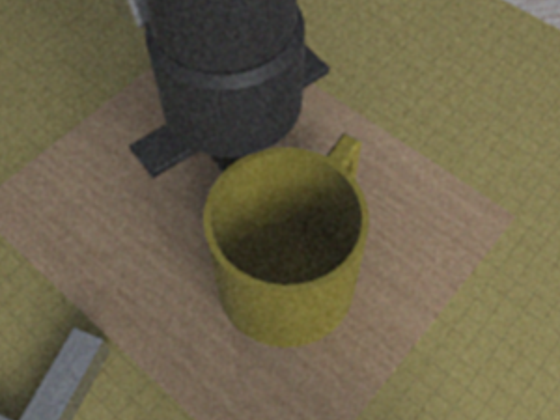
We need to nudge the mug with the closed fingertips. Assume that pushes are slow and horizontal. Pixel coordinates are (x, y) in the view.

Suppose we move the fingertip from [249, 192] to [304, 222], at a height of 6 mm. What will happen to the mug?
It slides, and turns clockwise by about 15° (seen from above).
